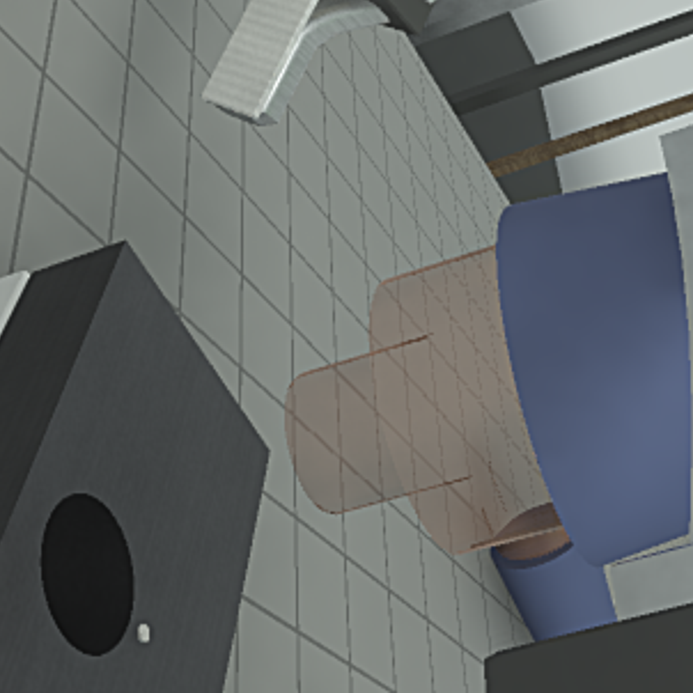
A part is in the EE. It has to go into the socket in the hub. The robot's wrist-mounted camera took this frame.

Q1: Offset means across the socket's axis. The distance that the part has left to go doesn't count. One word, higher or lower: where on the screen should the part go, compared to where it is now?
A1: lower
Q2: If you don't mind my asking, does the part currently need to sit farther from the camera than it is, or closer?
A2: closer
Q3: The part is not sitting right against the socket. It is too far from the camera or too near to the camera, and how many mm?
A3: Too far from the camera, by 8.7 mm.
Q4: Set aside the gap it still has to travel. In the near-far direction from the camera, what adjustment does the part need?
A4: Move it nearer the camera.
